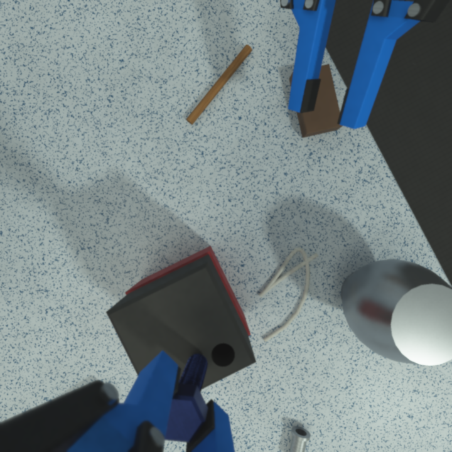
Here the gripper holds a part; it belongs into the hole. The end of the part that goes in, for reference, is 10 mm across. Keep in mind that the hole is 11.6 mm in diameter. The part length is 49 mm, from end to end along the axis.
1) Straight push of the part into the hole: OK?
Not yet. Tilt the part's back end 5° to the right, pivoting on its tip. Move the part 12.1 mm to the right and 3.3 mm toward the viewer. Then guide it straight in.
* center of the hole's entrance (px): (223, 355)
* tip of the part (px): (197, 363)
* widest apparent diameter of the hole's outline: 24 px
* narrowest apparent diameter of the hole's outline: 23 px
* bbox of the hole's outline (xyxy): [211, 343, 234, 366]
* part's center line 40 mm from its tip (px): (182, 406)
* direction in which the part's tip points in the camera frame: [0.05, 0.01, 1.00]
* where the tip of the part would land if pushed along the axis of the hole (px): (198, 361)
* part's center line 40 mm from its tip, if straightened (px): (192, 409)
